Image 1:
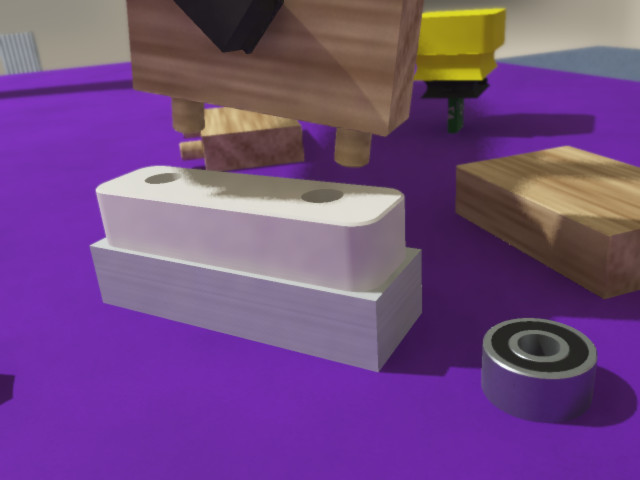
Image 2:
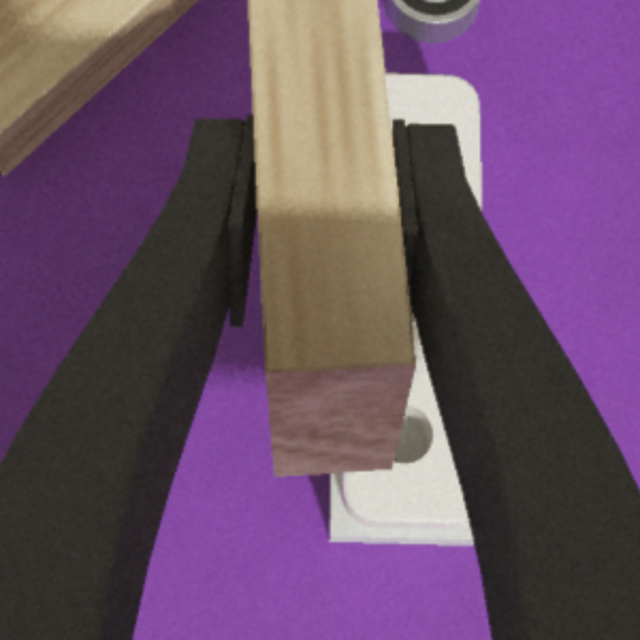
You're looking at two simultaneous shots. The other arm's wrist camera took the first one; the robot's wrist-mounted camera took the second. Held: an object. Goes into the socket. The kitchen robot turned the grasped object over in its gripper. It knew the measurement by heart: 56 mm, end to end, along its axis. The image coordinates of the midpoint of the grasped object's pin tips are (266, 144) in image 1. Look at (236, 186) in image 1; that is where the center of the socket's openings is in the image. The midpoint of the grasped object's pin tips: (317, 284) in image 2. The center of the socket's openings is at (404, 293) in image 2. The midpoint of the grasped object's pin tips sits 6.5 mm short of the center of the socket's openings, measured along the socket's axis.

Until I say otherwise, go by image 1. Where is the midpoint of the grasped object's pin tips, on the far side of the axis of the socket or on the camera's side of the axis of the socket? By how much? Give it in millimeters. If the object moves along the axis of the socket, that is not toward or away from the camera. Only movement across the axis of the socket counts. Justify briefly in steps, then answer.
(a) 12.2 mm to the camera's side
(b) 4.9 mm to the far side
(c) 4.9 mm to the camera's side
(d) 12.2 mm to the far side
Image 1: lower end at (266, 144), socket at (236, 186)
Image 2: lower end at (317, 284), socket at (404, 293)
Let g be the gap along the axis, d the offset away from image 1's camera, and s the offset to the right in image 1
s ≈ 8.4 mm
In image 1 it looks 9.7 mm out along the axis: 0.96 g + 0.29 d - 0.01 s = 9.7
In image 2 it looks -2.6 mm out along the axis: 0.25 g - 0.76 d + 0.6 s = -2.6
Solving: g = 6.5 mm, d = 12.2 mm
=> d

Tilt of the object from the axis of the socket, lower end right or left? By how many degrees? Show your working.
Lower end at (266, 144)
20 mm back along its center line: (267, 66)
If it were straight, that would be at (257, 65)
The difference has a component of 9.8 px right
At about 4.09 px/mm, that's 9.8 / 4.09 = 2.4 mm
Its tail end leans asin(2.4 / 20) = 7° that way, so its lower end points left
=> left, 7°

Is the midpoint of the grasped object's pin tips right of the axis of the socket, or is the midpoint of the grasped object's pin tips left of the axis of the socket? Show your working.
Lower end at (266, 144), socket at (236, 186)
Gap along the axis ≈ 6.5 mm
Pushed straight in, it lands at (268, 169)
Its miss has a component of 33.5 px right
Scale that way ≈ 3.97 px/mm
Offset = 33.5 / 3.97 = 8.4 mm
=> right

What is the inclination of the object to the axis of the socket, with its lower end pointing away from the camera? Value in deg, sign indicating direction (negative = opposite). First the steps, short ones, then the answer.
Lower end at (266, 144)
20 mm back along its center line: (267, 66)
If it were straight, that would be at (257, 65)
The difference has a component of 0.9 px towards the camera
At about 0.5 px/mm, that's 0.9 / 0.5 = 1.8 mm
Its tail end leans asin(1.8 / 20) = 5° that way, so its lower end points away from the camera
=> 5

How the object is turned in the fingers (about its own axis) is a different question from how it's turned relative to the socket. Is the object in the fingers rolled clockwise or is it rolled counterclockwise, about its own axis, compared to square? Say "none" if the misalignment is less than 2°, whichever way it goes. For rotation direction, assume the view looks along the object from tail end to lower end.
counterclockwise

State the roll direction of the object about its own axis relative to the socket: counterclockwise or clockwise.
counterclockwise

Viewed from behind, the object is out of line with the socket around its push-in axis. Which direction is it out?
Counterclockwise
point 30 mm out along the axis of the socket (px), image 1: (220, 58)
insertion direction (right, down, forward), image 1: [0.07, 0.92, 0.39]
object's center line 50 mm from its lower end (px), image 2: (320, 132)
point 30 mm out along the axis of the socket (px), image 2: (418, 243)
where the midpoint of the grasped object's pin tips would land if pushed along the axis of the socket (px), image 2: (317, 293)
